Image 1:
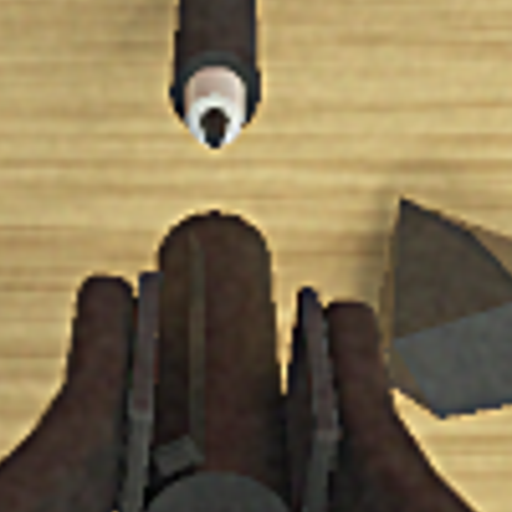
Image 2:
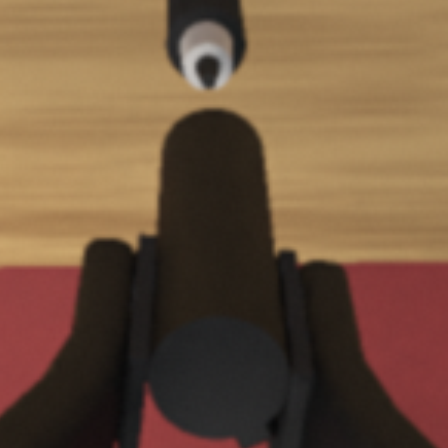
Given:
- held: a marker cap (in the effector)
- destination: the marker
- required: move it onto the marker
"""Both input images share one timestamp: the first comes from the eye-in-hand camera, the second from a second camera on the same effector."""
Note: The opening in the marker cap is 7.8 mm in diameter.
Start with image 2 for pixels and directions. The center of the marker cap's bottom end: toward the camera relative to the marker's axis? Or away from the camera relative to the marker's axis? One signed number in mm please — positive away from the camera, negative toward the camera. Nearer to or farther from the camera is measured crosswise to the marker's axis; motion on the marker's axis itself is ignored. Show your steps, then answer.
Image 2: leading end at (212, 155), marker at (208, 81)
Image 1: leading end at (213, 262), marker at (214, 139)
Let g be the gap along the axis, d the offset away from image 2's camera, and s the offset to the right in image 2
s ≈ -0.1 mm
In image 2 it looks 8.2 mm out along the axis: 0.33 g + 0.95 d = 8.2
In image 1 it looks 12.3 mm out along the axis: 0.37 g - 0.93 d + 0.07 s = 12.3
Solving: g = 29.3 mm, d = -1.6 mm
Answer: -1.6
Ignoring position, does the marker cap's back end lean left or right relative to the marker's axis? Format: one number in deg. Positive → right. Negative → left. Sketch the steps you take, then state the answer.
Leading end at (212, 155)
30 mm back along its center line: (215, 278)
If it were straight, that would be at (219, 275)
The difference has a component of 4.3 px left
At about 10.77 px/mm, that's 4.3 / 10.77 = 0.4 mm
Its back end leans asin(0.4 / 30) = 1° that way, so its leading end points right
Answer: -1
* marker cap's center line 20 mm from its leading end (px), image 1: (214, 358)
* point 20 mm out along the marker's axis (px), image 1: (212, 209)
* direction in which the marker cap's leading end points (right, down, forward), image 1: [0.00, -0.37, 0.93]
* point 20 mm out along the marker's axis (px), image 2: (212, 136)
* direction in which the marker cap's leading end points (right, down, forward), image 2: [0.00, -0.37, 0.93]
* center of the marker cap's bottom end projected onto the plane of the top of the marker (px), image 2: (207, 70)
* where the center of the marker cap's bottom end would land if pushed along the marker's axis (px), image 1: (215, 151)
